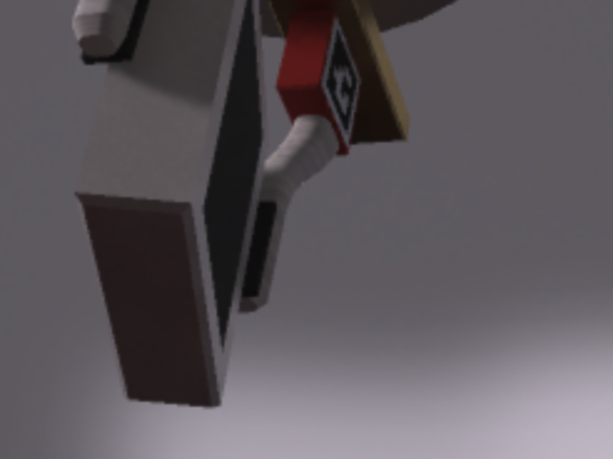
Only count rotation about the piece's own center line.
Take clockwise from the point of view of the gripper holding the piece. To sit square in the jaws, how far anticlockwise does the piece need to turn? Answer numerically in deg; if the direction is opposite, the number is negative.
-15
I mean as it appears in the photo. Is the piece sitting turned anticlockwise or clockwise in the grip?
Clockwise
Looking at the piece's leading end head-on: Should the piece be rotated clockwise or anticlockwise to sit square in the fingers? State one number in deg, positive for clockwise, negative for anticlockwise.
-15
